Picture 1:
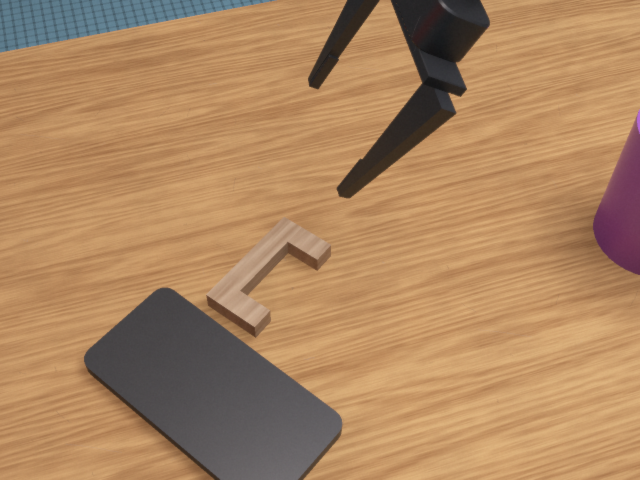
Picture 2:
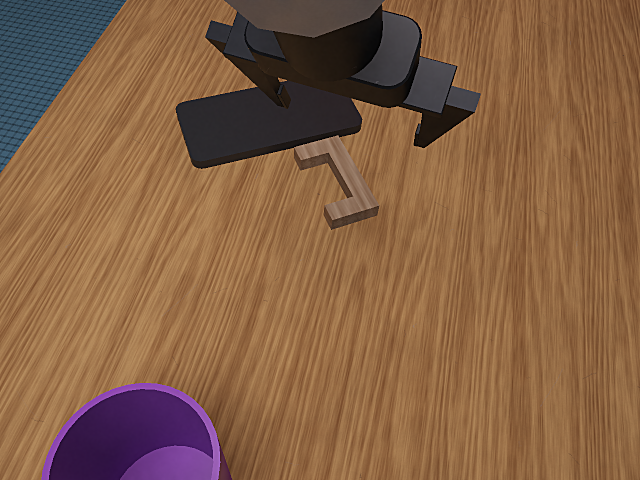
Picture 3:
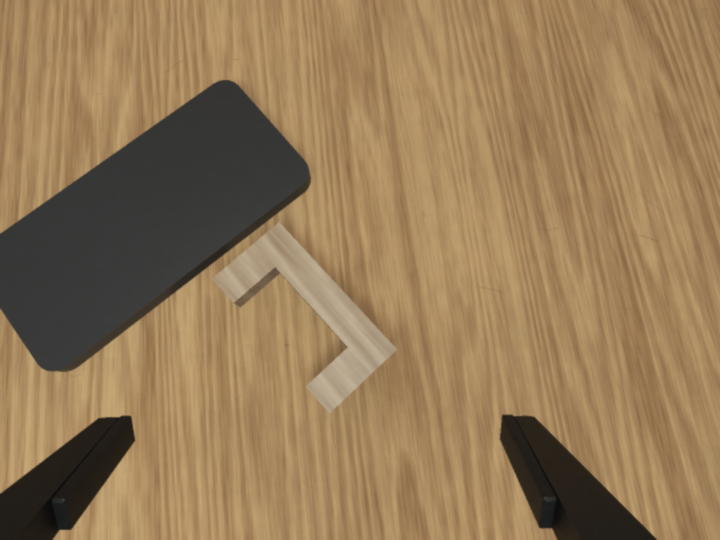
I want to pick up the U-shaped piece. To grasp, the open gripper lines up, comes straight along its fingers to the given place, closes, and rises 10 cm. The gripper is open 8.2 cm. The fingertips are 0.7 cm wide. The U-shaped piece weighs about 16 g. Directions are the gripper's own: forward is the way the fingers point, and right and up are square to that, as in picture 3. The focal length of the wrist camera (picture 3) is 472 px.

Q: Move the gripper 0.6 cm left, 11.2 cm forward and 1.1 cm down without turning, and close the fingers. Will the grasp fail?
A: Yes.
